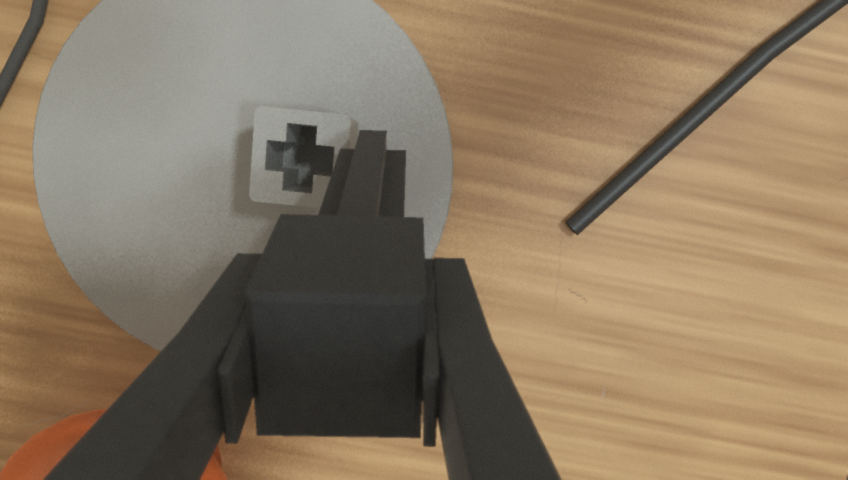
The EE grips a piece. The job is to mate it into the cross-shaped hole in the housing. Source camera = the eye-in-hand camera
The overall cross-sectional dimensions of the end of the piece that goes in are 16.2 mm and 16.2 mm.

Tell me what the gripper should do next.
Tilt the piece's back end 17° toward the top of the picture, pivoting on its leading end. Twist it 4° clockwise, as seen from its back end. Shift the piece 19.2 mm to the left and 0.8 mm toward the top of the picture. Then slide it straight in.
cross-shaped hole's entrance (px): [299, 158]
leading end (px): [373, 162]
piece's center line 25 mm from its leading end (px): [367, 197]
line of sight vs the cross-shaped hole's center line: 9°
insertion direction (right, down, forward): [-0.02, -0.13, 0.99]
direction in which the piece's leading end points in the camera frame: [-0.01, -0.41, 0.91]

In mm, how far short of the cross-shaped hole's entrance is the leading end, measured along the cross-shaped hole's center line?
Can't tell exactly when looking along the axis: about 1 to 21 mm. A side view would help.
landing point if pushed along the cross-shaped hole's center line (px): [374, 161]
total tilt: 17°
